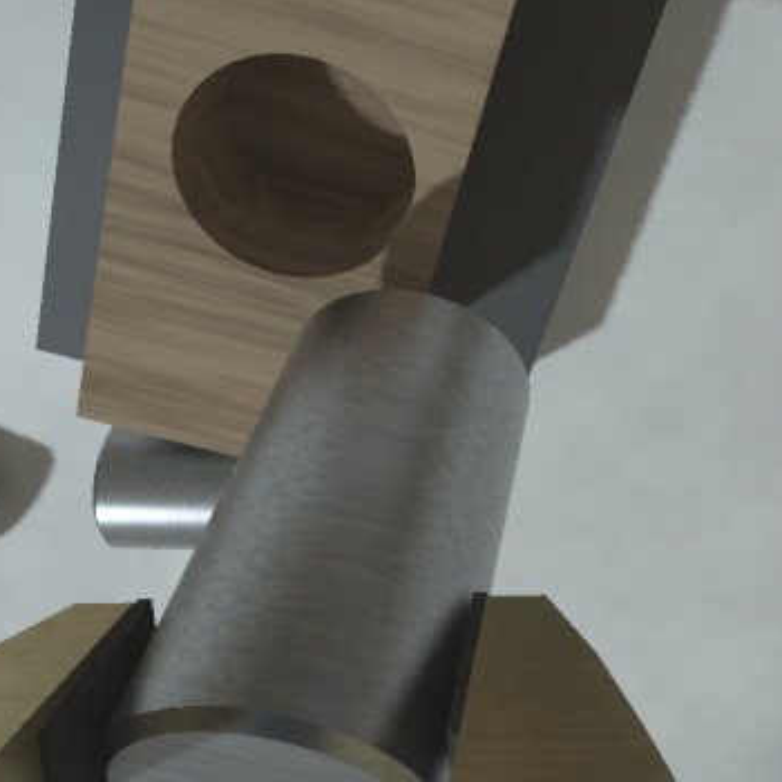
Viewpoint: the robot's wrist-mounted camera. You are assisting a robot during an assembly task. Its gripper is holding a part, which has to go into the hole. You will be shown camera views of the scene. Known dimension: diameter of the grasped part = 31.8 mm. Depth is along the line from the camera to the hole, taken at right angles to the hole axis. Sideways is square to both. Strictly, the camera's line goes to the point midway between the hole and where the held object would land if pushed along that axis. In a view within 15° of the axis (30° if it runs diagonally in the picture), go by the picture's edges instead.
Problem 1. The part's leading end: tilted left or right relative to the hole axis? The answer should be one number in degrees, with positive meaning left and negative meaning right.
-1
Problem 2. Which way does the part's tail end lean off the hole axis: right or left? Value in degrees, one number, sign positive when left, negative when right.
1
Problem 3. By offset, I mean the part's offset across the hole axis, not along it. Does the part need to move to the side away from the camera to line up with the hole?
No
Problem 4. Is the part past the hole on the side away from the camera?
Yes
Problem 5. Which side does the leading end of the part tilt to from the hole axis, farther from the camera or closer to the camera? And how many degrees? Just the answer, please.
closer, 13 degrees
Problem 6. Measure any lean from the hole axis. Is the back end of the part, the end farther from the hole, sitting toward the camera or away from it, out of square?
Away from it
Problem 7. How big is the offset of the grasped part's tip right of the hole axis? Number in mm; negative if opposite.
25.3
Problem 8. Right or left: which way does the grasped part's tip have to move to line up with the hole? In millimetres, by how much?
left, 25.3 mm
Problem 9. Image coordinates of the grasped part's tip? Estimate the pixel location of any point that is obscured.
(414, 373)
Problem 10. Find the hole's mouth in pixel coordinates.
(294, 171)
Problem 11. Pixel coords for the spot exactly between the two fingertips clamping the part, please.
(317, 638)
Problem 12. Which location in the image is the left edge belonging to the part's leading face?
(312, 332)
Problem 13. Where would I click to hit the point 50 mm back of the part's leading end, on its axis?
(290, 743)
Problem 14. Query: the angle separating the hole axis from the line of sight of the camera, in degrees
27 degrees
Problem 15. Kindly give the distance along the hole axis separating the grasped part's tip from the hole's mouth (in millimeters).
13.7 mm
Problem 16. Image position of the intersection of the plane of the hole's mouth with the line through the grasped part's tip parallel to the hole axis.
(428, 321)
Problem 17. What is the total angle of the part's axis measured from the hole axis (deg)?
13 degrees
